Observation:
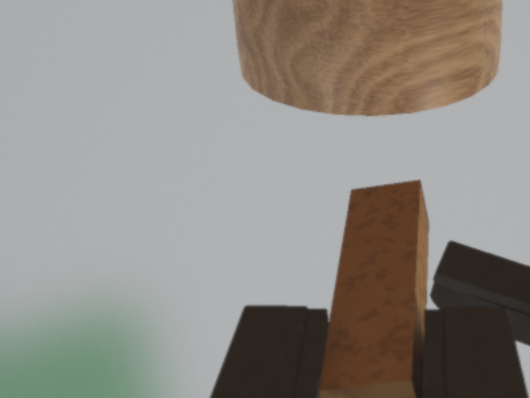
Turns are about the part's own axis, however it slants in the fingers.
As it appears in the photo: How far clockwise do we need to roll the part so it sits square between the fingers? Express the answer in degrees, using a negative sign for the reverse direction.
10
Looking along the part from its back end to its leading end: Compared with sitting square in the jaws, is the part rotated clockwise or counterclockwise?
Counterclockwise
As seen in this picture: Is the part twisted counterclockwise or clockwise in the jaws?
Counterclockwise
